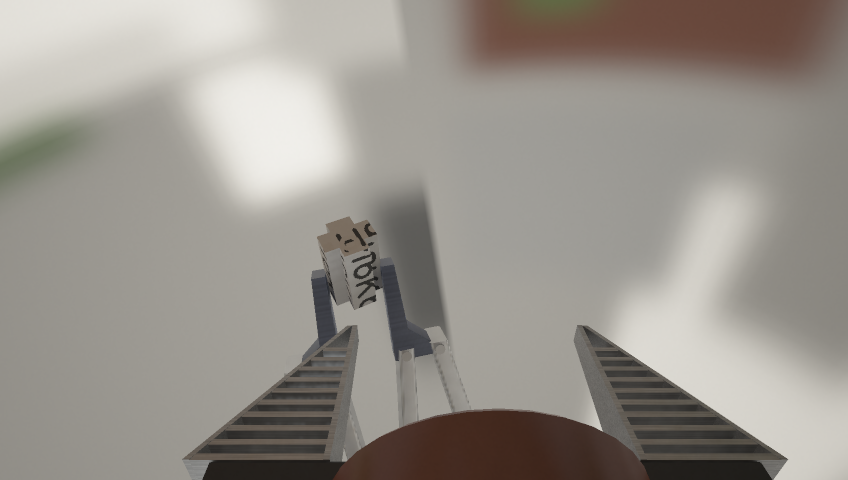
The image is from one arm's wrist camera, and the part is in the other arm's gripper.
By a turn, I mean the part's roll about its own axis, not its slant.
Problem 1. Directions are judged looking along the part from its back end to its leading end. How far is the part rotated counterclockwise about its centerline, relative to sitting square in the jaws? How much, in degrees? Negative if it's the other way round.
-15
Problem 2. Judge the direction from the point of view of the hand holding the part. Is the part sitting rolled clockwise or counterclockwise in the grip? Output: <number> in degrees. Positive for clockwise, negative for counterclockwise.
15
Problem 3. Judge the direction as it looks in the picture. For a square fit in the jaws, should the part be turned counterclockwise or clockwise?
Clockwise
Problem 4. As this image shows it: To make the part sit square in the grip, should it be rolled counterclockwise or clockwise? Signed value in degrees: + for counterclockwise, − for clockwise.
-15
